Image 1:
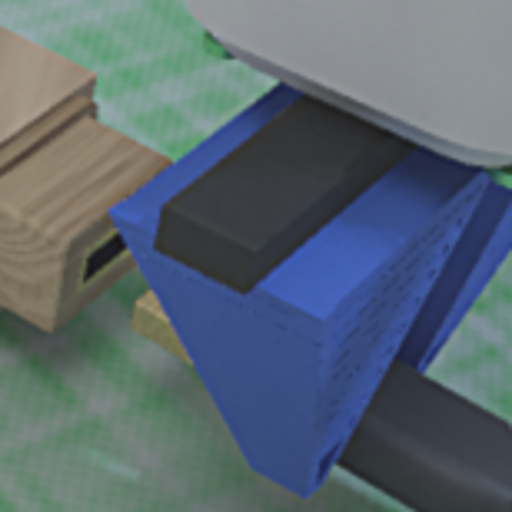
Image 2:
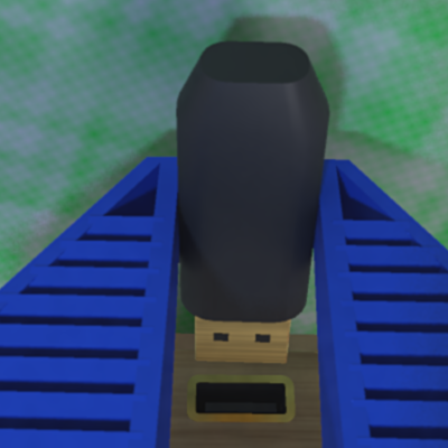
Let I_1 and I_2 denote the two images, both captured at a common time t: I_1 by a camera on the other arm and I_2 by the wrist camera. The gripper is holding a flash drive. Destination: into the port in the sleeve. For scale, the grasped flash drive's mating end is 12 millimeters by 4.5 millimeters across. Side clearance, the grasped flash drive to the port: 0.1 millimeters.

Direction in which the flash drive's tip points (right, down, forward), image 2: [0.00, 0.74, 0.67]
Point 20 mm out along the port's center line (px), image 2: [244, 311]
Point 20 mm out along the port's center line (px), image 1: [252, 322]
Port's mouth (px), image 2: [240, 398]
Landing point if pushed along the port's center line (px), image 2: [239, 377]
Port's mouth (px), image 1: [113, 247]
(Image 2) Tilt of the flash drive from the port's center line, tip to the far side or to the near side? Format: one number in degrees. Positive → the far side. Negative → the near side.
-1
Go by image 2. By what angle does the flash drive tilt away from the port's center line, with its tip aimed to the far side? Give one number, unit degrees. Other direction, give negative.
-1
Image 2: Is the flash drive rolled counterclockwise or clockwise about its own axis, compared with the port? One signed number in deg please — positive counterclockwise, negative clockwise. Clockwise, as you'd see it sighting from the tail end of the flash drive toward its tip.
-1
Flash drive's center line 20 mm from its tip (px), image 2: [245, 251]
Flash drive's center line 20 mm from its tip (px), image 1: [298, 372]
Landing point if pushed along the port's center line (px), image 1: [110, 265]
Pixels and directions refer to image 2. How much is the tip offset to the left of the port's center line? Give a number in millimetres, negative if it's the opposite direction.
0.3
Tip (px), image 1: [159, 292]
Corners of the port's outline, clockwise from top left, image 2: [196, 382], [285, 383], [286, 414], [195, 413]
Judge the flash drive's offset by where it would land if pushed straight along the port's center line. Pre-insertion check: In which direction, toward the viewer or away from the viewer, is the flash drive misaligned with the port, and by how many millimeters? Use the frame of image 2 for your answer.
Away from the viewer, 3.1 mm
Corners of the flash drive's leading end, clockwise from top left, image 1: [134, 301], [190, 257], [183, 284], [127, 328]
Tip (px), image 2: [240, 348]
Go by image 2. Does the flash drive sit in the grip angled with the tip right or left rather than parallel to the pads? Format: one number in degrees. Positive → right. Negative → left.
-1
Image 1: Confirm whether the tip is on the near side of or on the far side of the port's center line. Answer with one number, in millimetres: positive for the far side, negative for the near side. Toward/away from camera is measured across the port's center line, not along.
2.2
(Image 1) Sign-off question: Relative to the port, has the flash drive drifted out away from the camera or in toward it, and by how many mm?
Out away from the camera, 2.2 mm
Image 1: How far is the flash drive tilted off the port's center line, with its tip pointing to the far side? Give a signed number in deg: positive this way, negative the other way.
0
